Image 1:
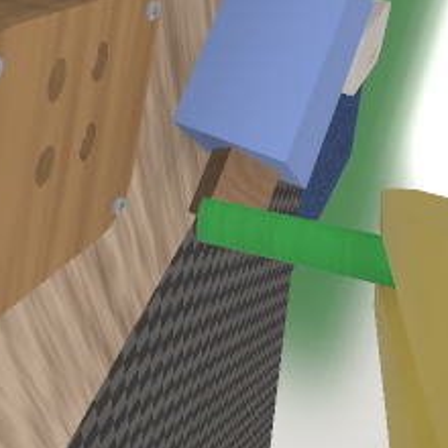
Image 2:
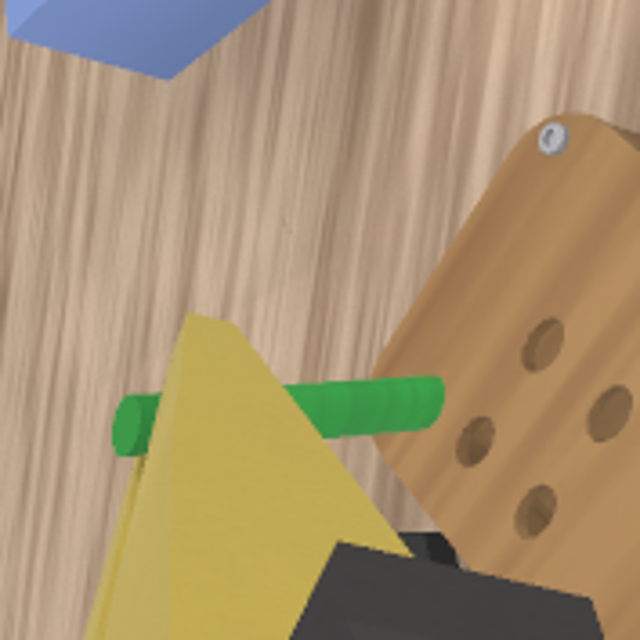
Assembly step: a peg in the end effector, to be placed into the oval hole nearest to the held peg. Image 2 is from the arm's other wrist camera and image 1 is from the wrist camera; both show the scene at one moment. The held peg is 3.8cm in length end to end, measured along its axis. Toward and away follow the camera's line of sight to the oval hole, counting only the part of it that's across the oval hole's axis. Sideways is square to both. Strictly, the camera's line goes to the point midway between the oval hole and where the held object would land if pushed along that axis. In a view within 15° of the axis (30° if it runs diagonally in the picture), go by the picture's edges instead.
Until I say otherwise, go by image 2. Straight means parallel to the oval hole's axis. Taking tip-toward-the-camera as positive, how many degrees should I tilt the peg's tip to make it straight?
-6 degrees

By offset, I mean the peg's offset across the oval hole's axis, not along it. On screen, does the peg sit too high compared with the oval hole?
No

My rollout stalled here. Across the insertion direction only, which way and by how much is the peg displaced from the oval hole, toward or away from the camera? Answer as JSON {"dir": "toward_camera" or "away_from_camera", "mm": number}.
{"dir": "away_from_camera", "mm": 2}

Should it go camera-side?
Yes.

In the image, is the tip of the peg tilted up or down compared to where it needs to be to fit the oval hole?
up

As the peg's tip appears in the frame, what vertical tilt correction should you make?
Tip tilted down
